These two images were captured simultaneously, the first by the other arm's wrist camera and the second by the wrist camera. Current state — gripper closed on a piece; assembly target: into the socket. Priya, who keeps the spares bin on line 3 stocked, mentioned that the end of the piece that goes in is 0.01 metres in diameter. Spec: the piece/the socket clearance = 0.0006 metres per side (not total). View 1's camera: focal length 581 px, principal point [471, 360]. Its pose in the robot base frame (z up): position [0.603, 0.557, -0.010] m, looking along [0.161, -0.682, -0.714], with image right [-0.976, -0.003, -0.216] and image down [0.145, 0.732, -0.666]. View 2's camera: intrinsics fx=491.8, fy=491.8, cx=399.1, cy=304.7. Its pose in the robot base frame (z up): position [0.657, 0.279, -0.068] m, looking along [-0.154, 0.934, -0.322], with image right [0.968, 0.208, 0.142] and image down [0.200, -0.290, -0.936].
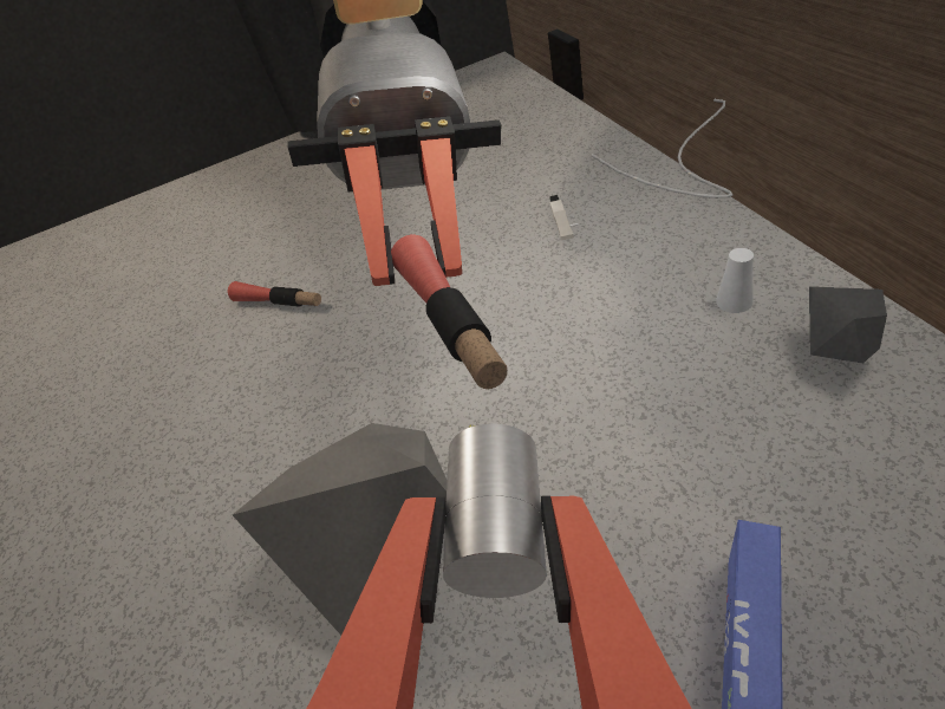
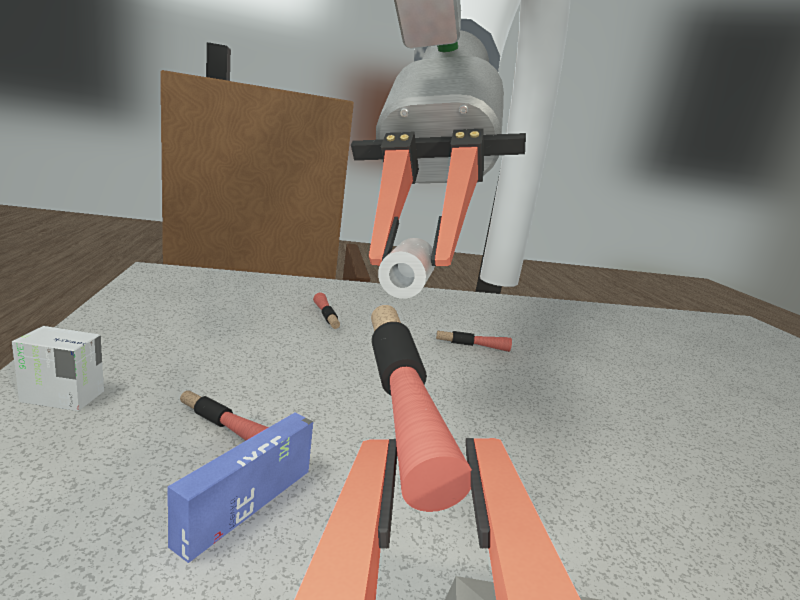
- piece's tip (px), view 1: [492, 375]
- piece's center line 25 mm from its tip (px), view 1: [461, 330]

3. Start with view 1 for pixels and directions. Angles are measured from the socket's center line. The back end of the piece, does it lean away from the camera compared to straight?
Yes
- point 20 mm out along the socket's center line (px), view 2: [391, 288]
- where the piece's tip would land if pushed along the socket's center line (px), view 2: [401, 291]
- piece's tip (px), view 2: [384, 316]
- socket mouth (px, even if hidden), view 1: [492, 451]
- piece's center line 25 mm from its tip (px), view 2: [395, 351]
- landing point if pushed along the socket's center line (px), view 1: [494, 468]
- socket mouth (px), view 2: [401, 275]
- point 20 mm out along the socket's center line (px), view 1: [491, 388]

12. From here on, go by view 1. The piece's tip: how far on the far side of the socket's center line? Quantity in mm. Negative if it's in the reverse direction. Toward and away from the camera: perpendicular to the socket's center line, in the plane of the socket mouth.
7.3

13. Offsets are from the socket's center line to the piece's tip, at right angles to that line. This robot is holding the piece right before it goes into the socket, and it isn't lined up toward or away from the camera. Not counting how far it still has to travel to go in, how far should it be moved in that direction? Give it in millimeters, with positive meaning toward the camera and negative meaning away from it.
+7.3 mm
